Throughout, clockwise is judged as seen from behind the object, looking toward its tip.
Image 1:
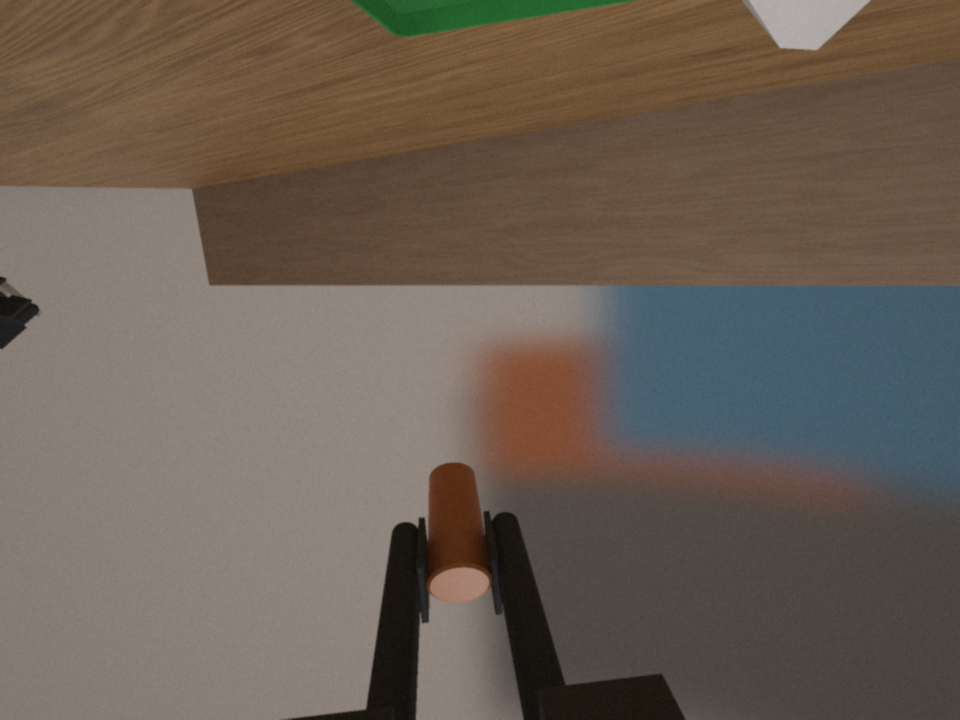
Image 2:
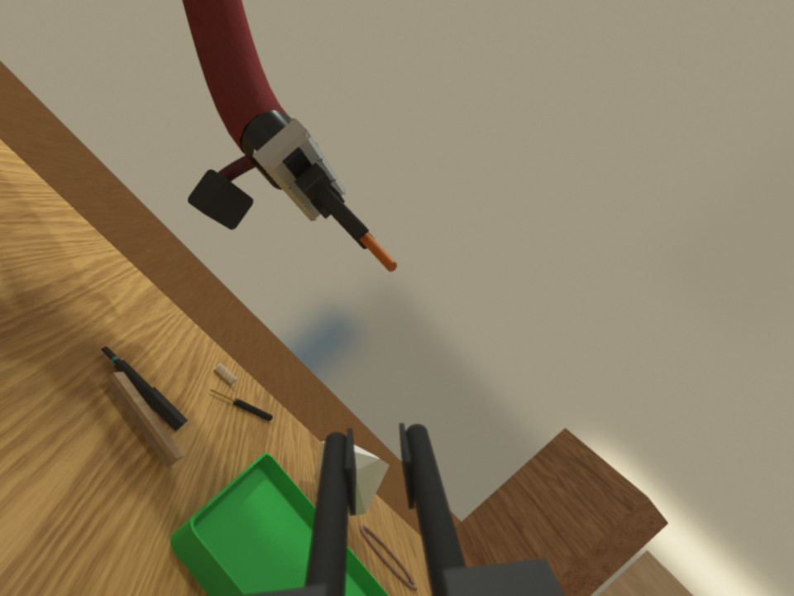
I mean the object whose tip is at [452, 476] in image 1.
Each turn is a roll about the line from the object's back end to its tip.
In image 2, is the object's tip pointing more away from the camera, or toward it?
toward
